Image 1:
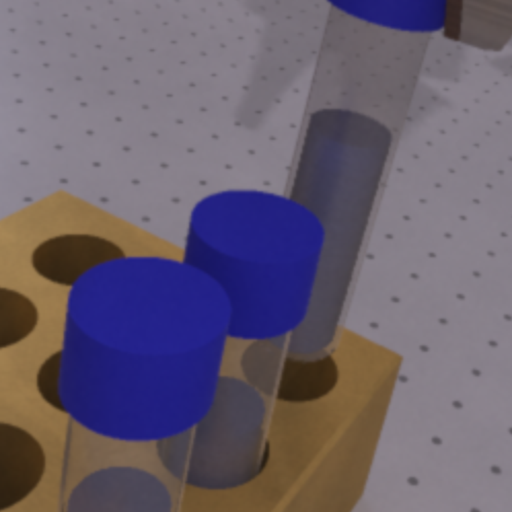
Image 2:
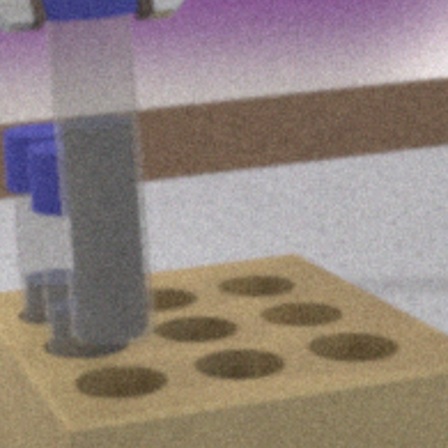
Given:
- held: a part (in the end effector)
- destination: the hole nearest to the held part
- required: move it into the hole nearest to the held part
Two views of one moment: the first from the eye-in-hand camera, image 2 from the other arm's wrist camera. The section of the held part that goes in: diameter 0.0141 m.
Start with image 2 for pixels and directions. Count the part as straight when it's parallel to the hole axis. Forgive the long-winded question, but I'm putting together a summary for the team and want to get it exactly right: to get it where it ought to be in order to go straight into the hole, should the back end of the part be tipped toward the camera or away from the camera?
Away

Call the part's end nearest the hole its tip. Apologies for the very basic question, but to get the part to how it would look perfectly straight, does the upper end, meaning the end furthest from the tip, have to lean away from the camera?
Yes

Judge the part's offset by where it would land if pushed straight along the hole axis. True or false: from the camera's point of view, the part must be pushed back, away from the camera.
False

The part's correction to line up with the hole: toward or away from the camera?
Toward
